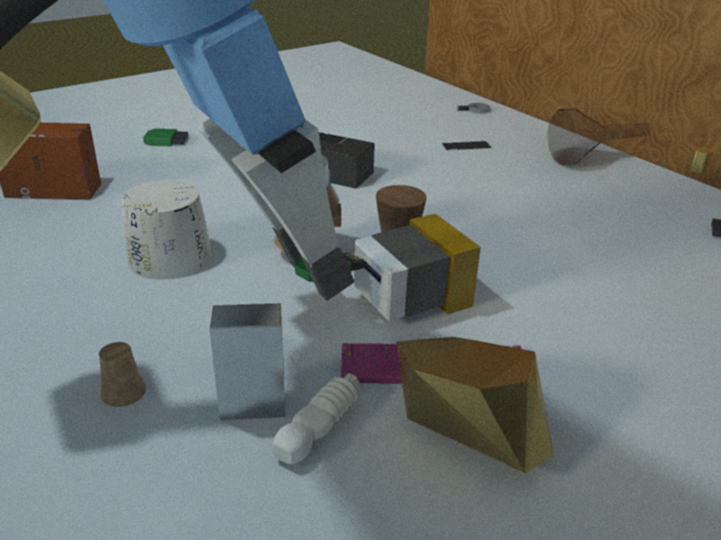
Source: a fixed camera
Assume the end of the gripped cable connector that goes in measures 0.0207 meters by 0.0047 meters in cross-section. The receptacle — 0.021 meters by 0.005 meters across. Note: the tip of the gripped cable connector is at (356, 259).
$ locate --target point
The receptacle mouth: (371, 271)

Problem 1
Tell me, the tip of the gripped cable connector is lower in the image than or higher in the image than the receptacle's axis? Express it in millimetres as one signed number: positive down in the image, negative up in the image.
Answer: -9
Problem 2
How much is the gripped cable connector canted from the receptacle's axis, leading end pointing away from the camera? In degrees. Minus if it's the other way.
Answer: 3
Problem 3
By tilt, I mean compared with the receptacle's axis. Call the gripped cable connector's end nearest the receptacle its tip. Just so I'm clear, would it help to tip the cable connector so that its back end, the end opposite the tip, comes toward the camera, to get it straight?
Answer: No
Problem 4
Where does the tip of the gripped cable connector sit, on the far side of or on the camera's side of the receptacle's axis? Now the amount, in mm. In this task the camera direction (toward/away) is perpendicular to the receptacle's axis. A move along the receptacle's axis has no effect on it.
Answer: 11 mm to the far side
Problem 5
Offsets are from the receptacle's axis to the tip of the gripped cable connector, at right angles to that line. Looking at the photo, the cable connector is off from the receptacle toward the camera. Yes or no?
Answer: No
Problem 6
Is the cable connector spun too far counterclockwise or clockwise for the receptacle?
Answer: Counterclockwise
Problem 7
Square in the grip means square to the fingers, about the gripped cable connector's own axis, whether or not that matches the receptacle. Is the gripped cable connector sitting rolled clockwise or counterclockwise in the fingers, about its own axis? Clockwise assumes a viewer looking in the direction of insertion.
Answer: counterclockwise
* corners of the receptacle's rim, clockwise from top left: (363, 259), (381, 276), (380, 284), (362, 266)
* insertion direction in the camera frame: [0.87, -0.24, 0.42]
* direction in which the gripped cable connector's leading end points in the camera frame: [0.85, -0.22, 0.48]
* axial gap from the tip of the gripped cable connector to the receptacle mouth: 2 mm
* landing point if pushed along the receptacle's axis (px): (360, 258)
